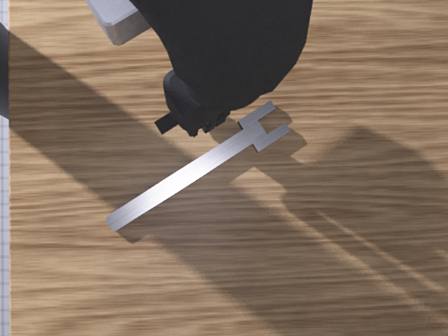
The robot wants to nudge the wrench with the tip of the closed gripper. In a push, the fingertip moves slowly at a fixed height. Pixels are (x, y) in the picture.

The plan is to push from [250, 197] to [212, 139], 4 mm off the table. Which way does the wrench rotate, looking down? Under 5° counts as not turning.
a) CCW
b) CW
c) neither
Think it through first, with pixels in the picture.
In the picture, it goes mostly up.
The center of mass is at [203, 165].
The push's line passes right of the center of mass.
Pushing up, right of the center of mass, turns it counterclockwise.
Answer: a
